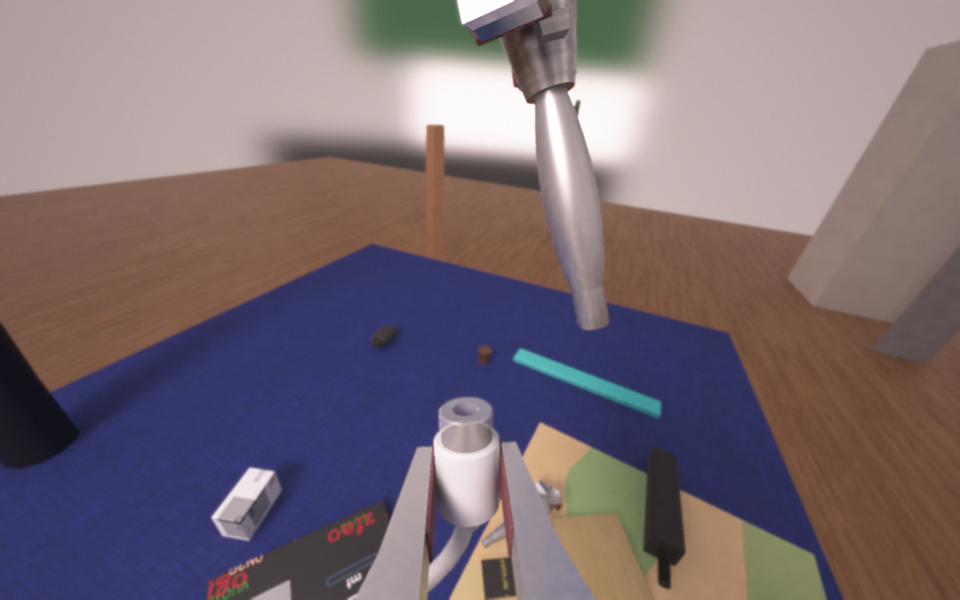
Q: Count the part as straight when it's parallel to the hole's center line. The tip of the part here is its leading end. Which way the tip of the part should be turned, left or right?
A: It should be turned to the left.

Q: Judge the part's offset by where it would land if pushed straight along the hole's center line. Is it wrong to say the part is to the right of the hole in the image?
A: No

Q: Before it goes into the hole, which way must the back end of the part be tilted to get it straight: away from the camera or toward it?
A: The back end must be tilted 5° away from the camera.

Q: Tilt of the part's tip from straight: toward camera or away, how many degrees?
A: Away, 5°

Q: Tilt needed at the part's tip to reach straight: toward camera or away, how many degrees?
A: Toward, 5°

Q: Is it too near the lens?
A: Yes

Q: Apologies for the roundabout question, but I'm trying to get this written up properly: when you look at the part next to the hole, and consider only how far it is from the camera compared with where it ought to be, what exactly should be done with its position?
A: Move it farther from the camera
